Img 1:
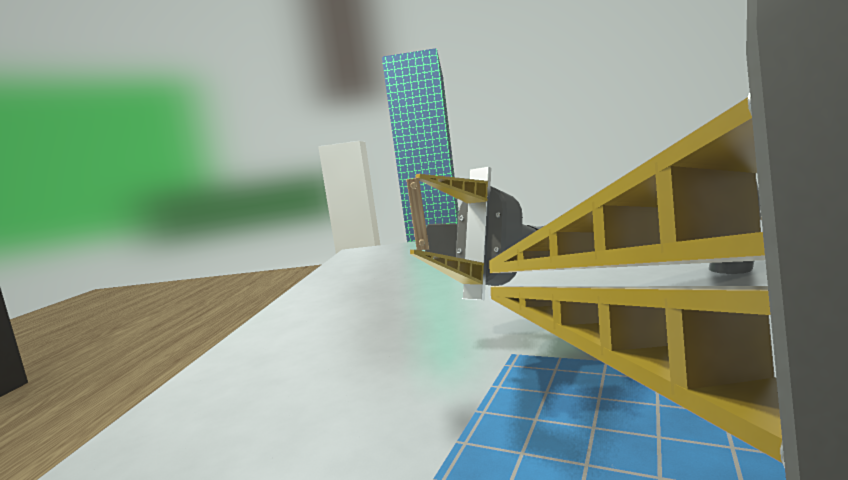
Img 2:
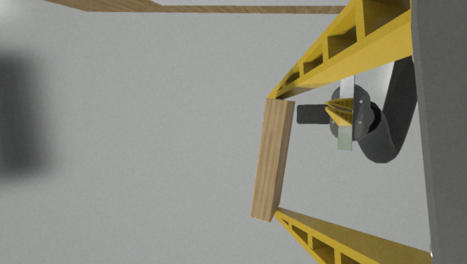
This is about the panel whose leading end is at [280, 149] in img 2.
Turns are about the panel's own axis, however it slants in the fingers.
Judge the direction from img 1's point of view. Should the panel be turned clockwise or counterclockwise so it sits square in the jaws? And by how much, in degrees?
clockwise, 13°
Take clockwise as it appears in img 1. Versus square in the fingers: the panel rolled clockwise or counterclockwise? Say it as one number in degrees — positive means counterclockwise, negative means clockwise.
+13
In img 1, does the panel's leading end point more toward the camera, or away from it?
toward
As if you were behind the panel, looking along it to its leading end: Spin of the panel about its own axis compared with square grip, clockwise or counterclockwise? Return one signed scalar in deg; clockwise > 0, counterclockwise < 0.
+13
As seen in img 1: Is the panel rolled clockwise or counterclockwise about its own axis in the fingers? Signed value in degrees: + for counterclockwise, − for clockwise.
+13
